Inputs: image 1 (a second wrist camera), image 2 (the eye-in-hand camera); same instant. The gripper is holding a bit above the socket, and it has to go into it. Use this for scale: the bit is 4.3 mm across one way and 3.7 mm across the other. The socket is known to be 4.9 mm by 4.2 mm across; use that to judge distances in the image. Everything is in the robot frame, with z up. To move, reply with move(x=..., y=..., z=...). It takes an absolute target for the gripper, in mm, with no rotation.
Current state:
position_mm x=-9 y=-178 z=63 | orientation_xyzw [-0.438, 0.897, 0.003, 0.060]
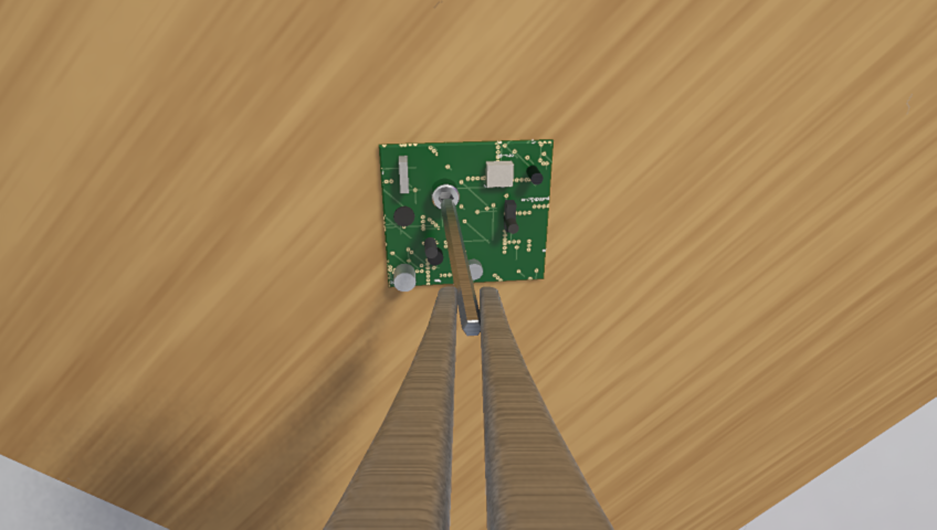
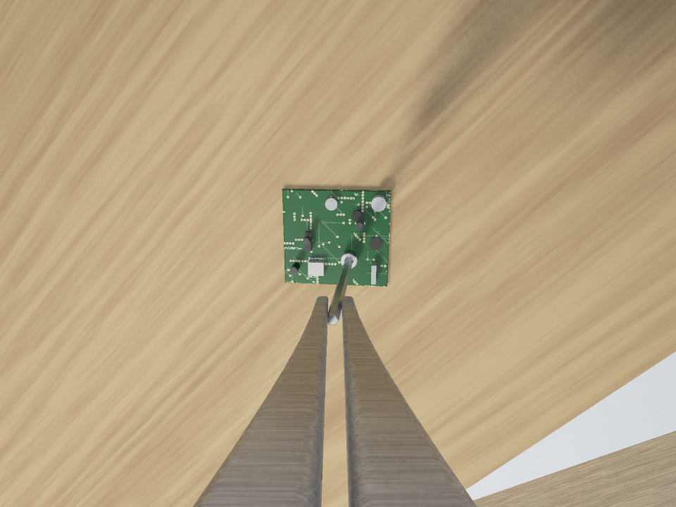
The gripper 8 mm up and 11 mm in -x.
move(x=-20, y=-178, z=71)
